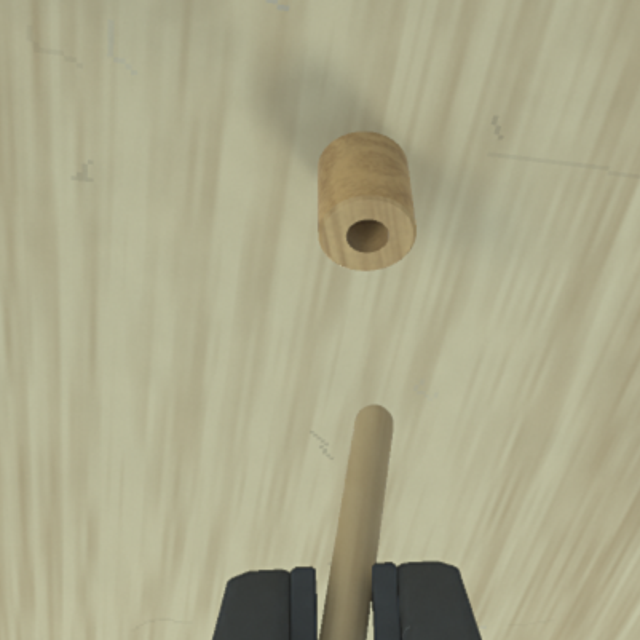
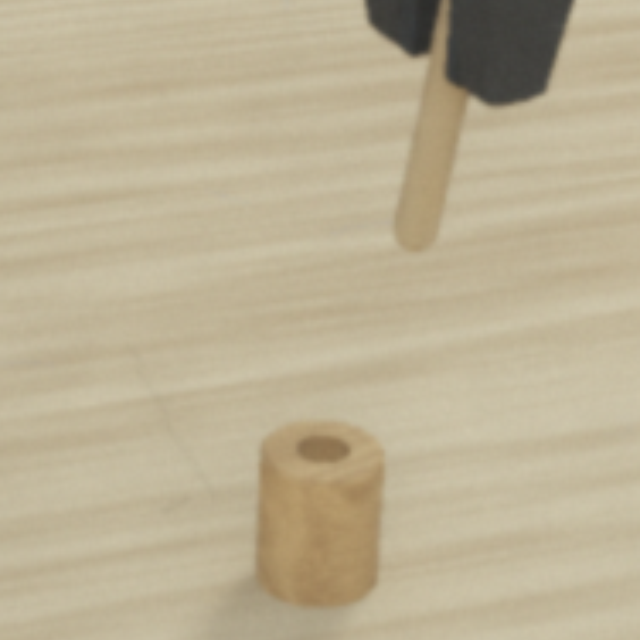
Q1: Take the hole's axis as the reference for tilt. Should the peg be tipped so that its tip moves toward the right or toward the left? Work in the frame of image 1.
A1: Its tip should move toward the left.
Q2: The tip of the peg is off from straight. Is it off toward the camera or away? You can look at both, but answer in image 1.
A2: toward
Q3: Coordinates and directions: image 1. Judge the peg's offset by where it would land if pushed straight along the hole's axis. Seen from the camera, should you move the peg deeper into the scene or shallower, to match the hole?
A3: Shallower
